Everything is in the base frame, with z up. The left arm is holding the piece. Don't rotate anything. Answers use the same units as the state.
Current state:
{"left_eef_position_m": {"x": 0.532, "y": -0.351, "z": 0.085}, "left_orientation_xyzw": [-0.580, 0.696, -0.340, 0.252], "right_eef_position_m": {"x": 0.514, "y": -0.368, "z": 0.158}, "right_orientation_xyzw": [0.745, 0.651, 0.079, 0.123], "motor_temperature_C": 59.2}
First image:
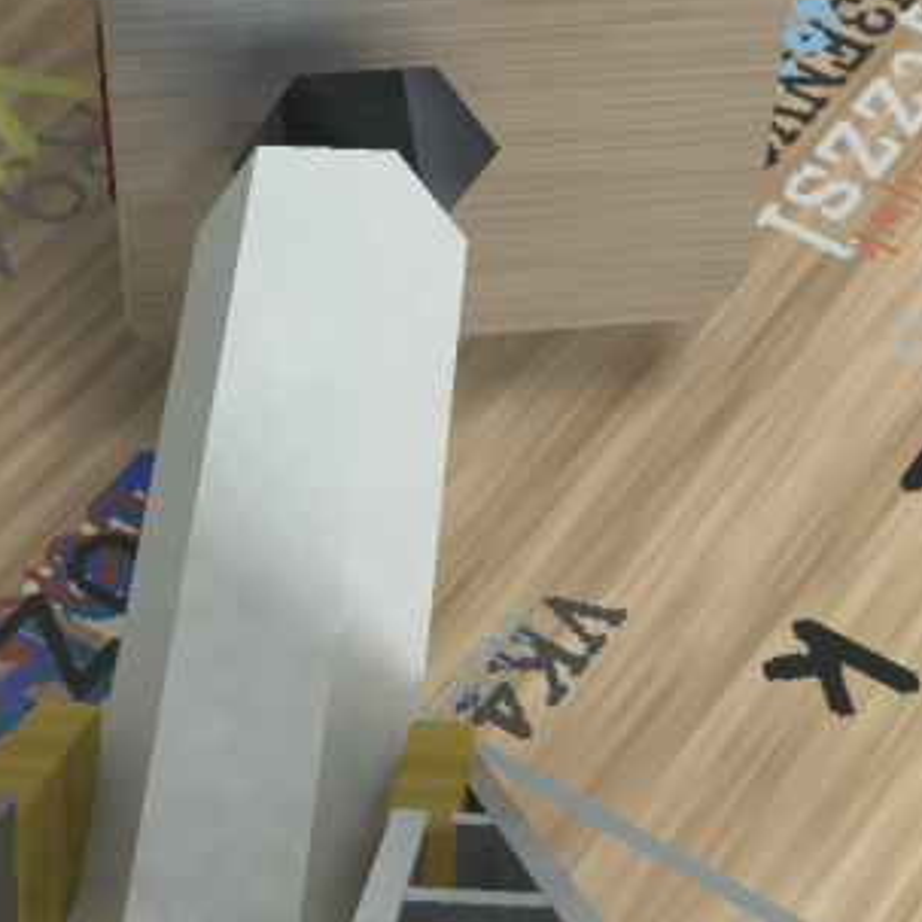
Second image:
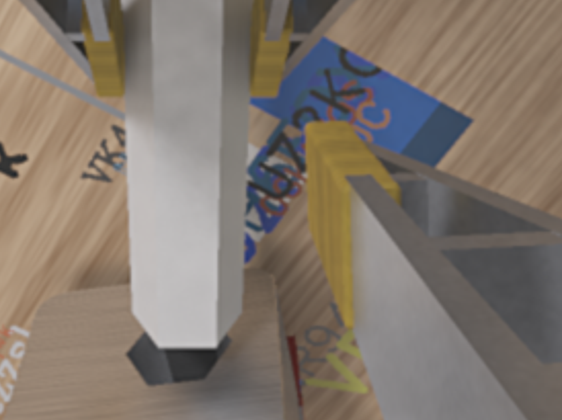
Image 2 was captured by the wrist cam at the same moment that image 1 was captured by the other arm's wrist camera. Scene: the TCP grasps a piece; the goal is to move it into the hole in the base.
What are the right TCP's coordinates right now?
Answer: {"x": 0.514, "y": -0.368, "z": 0.158}
